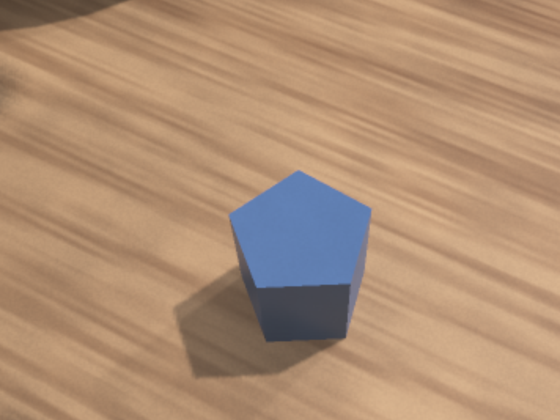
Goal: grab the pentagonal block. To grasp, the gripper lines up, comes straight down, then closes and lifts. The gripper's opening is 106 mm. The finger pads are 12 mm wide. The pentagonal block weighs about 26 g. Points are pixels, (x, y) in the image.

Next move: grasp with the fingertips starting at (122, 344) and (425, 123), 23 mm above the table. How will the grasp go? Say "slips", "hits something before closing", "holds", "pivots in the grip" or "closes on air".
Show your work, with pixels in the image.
Way in: clear.
The fingers overlap it by 10 mm from their tips.
Width at the pads: 30 mm
Once gripped, the pads press on it about 20° from head-on.
Weight: about 26 g
Center of mass: (302, 263), 9 mm horizontally from the middle of where it's gripped
The pads can hold that.
Answer: holds
